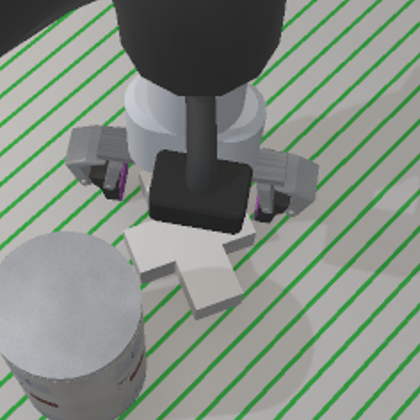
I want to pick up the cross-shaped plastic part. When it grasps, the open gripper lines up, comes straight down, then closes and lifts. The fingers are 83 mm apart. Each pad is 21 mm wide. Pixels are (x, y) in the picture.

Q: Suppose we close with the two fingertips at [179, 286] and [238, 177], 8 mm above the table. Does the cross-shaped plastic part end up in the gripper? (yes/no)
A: no
